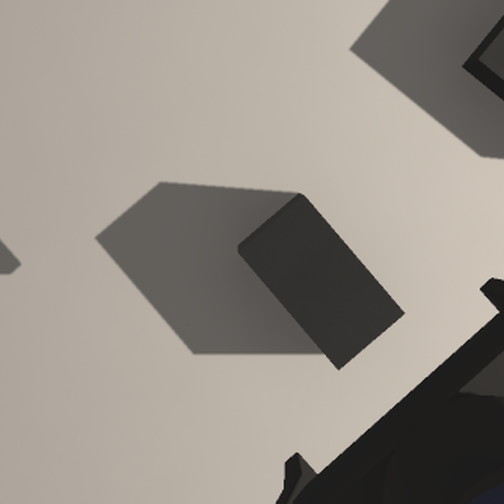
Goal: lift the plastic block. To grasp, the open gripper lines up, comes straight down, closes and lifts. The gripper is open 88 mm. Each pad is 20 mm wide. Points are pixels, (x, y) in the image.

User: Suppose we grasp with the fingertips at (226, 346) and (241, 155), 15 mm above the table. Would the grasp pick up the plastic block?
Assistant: No.
